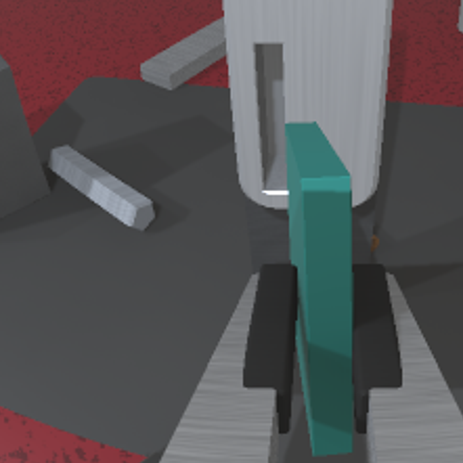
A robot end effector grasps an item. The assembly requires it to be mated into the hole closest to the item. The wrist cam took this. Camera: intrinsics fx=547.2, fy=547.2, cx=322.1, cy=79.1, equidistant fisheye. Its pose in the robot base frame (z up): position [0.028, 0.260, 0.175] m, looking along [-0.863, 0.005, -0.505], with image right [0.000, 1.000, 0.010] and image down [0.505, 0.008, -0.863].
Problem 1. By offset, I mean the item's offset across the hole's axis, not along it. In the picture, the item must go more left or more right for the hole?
More left
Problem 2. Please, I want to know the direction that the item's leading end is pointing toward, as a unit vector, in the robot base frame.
[-0.90, -0.11, -0.43]
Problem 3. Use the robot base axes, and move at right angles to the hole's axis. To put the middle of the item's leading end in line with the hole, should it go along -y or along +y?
-y
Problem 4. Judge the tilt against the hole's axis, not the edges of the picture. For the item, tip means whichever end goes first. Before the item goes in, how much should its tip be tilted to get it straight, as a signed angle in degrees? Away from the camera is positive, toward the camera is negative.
-26°
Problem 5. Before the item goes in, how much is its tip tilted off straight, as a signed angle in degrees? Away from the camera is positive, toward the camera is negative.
+26°
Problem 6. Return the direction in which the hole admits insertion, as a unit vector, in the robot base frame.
[-1.00, 0.00, 0.00]
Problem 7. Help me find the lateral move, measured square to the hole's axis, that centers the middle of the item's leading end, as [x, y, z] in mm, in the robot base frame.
[0.0, -8.7, 2.2]
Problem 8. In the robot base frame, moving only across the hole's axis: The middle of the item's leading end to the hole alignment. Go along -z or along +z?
+z
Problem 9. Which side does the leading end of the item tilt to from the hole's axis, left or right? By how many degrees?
left, 4°
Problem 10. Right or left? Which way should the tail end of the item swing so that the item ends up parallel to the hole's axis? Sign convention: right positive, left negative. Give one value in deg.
-4
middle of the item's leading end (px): [304, 230]
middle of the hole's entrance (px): [272, 125]
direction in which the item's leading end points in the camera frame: [-0.11, -0.08, 0.99]
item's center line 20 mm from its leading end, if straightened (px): [301, 311]
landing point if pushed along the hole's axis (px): [307, 133]
